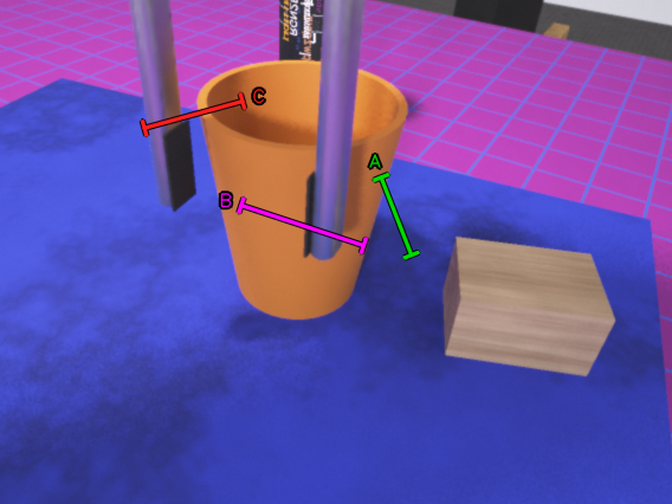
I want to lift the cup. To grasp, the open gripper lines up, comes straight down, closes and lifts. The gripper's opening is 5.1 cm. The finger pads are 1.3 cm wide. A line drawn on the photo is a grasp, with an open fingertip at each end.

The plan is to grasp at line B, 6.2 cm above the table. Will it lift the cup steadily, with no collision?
No
